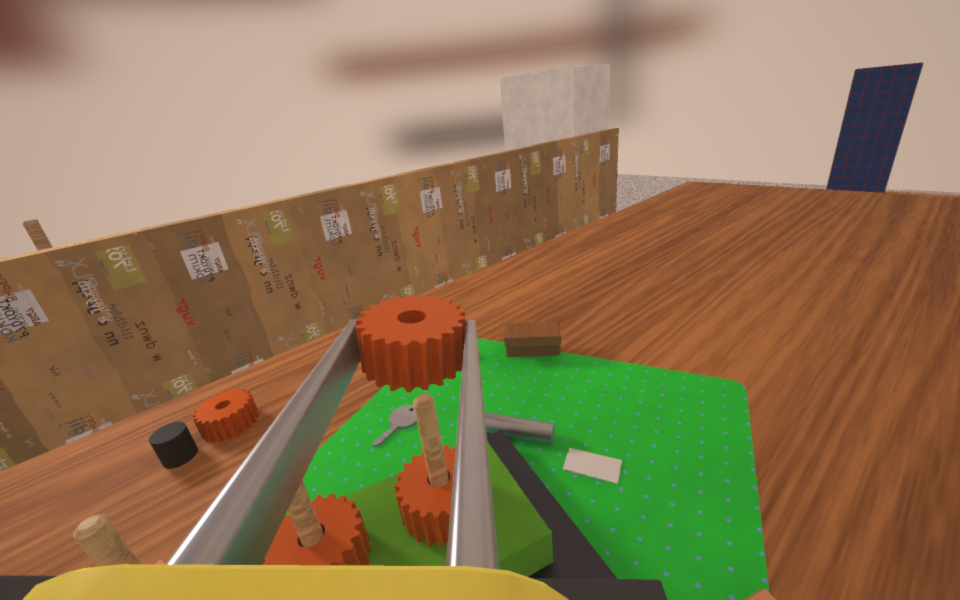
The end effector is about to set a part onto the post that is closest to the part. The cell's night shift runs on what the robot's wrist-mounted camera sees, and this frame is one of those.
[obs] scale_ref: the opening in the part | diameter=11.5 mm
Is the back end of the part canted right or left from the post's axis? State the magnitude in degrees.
6 degrees right

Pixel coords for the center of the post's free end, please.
(422, 397)

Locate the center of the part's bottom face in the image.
(414, 360)

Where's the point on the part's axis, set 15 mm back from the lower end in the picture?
(412, 328)

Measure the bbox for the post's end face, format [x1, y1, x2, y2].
[416, 393, 429, 402]

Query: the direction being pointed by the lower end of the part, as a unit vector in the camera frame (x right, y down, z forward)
[0.00, 0.91, 0.42]

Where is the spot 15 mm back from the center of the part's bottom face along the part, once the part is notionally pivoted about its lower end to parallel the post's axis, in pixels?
(408, 328)

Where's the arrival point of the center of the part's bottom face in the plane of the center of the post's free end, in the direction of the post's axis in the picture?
(422, 399)
